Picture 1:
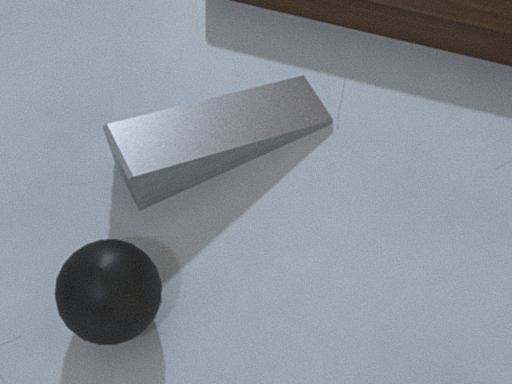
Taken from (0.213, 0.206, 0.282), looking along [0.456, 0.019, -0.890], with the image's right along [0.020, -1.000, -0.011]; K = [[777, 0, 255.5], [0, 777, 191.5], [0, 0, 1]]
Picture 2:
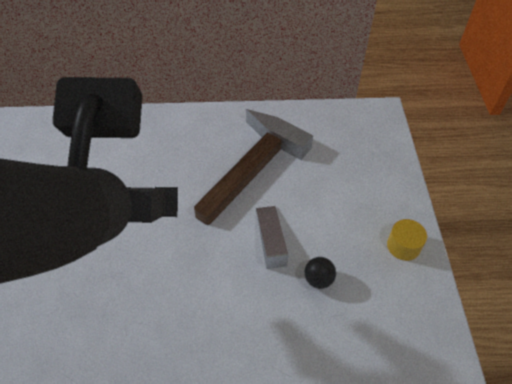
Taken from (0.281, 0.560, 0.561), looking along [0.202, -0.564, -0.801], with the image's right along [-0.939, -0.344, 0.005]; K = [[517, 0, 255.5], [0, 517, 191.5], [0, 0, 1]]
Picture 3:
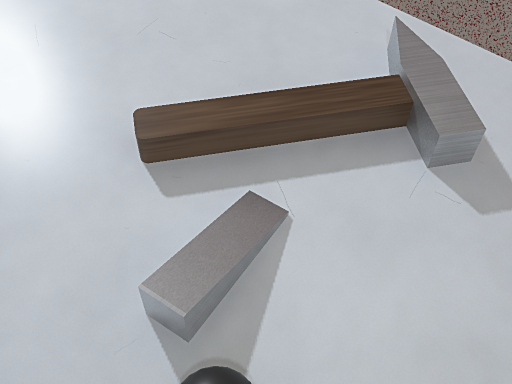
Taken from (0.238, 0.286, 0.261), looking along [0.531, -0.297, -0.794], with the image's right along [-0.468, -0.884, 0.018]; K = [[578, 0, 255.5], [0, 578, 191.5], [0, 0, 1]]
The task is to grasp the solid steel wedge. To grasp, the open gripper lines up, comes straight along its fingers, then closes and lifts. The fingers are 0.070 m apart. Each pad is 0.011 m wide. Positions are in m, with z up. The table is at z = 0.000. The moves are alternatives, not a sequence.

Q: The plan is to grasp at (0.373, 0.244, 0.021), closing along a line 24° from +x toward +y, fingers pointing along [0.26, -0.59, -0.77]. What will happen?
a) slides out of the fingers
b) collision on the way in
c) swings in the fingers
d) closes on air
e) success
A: e

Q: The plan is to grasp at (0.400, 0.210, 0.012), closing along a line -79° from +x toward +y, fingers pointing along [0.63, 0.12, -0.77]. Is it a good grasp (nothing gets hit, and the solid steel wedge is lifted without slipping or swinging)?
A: No

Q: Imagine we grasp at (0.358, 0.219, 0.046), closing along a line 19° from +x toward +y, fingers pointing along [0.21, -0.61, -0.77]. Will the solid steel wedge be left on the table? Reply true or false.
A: true

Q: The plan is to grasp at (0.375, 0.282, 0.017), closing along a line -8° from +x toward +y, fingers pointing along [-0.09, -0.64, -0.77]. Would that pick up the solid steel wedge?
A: No

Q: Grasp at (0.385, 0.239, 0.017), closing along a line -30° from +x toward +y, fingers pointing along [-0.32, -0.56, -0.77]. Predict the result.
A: A finger hits the solid steel wedge on the way in.

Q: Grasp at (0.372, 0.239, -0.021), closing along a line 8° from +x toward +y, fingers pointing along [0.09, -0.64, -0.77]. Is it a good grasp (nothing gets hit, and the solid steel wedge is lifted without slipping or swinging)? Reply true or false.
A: false
